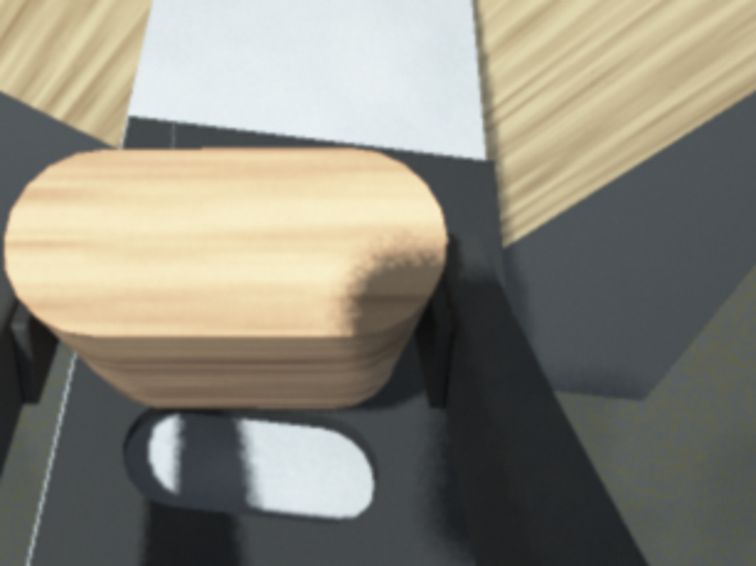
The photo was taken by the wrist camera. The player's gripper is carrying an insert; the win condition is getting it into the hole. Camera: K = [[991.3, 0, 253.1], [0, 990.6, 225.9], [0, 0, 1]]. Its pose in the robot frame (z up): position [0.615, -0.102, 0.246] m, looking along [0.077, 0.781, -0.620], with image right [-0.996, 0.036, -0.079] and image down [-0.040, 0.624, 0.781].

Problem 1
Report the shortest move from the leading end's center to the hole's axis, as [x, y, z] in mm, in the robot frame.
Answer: [-3.4, 0.5, 1.5]

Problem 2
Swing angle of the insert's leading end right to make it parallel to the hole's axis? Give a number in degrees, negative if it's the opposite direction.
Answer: -4

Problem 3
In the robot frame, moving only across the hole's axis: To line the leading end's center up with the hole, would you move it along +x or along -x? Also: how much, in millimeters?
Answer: 3.4 mm -x

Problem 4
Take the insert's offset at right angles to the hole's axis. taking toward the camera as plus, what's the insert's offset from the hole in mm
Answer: -1.1 mm

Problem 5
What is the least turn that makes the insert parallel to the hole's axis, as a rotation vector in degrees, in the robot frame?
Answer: [20, -3, -6]

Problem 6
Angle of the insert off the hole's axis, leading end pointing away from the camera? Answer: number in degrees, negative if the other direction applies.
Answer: 21

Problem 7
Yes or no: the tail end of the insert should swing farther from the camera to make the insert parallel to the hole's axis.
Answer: Yes

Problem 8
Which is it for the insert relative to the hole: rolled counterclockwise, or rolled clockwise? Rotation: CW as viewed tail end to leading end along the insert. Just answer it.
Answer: Counterclockwise

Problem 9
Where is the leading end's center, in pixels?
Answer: x=246, y=340

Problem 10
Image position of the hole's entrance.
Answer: x=251, y=459

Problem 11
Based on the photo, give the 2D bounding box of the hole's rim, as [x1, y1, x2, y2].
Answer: [122, 400, 376, 522]

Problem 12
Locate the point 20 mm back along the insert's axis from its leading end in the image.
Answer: x=237, y=299

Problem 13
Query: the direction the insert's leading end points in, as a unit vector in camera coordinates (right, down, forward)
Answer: [0.04, 0.32, 0.95]

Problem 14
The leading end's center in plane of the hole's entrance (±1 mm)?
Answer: No

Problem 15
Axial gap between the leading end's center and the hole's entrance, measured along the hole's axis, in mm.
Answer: 29.4 mm

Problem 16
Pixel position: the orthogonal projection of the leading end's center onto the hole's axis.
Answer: x=274, y=354

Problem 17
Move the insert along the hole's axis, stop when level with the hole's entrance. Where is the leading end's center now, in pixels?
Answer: x=228, y=447

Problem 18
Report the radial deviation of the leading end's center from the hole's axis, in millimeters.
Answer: 3.7
